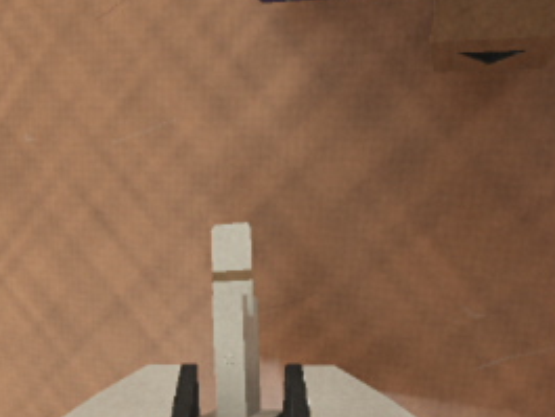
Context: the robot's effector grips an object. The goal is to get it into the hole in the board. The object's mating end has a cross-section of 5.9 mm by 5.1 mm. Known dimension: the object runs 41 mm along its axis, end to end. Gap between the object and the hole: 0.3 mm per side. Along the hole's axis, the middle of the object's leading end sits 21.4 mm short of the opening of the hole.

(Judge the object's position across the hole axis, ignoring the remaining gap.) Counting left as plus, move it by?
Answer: -31 mm

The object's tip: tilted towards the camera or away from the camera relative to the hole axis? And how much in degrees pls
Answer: away, 12 degrees
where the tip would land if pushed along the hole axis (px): [239, 66]
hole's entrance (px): [490, 56]
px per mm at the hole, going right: 8.9
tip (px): [233, 225]

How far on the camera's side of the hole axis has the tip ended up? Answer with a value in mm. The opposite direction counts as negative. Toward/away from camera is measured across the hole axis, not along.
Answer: -6

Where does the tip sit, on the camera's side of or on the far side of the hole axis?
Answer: far side
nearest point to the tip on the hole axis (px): [463, 239]
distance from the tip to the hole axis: 32 mm
